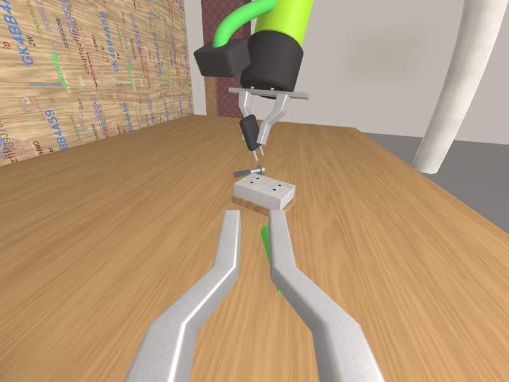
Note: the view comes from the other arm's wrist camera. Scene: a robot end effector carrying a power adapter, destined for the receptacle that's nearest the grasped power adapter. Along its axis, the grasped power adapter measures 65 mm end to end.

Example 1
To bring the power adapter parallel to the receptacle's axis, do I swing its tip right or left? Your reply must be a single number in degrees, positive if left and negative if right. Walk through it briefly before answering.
Tip at (259, 158)
50 mm back along its center line: (250, 127)
If it were straight, that would be at (262, 125)
The difference has a component of 12.0 px left
At about 0.67 px/mm, that's 12.0 / 0.67 = 17.9 mm
Its top leans asin(17.9 / 50) = 21° that way, so its tip points right
=> +21
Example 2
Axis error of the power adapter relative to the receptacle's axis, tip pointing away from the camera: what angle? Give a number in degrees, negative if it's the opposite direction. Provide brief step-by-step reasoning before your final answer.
If it were straight, the power adapter would be seen about 71° from end-on
It's seen about 70° from end-on
Its top leans 71 - 70 = 1° towards the camera, so its tip points away from the camera
=> +1
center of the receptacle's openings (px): (254, 180)
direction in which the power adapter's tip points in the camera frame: [0.31, 0.82, 0.47]
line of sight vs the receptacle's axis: 65°
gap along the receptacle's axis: 38.8 mm
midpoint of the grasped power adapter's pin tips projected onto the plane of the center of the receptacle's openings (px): (258, 179)
